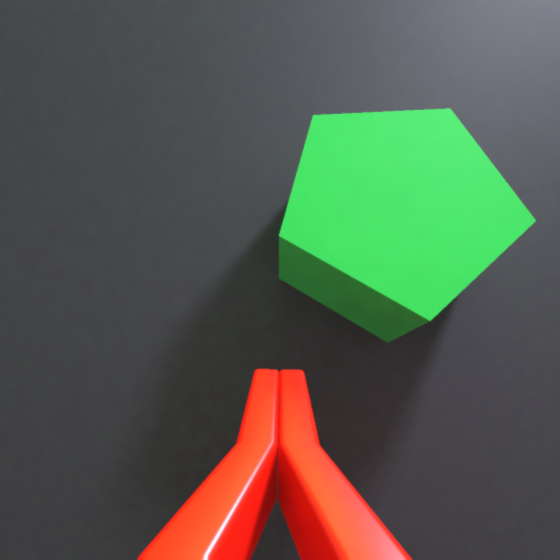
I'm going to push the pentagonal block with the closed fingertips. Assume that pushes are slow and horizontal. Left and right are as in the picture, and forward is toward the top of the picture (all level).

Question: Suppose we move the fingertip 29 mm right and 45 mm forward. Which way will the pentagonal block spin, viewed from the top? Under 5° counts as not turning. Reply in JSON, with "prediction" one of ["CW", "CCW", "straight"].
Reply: {"prediction": "straight"}

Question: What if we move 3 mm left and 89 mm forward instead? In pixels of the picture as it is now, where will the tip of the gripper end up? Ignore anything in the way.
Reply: (270, 141)

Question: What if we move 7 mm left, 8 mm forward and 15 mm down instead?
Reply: (258, 372)

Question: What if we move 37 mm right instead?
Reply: (415, 398)

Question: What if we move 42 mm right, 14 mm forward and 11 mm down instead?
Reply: (409, 352)

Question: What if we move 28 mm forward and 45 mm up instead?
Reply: (278, 228)
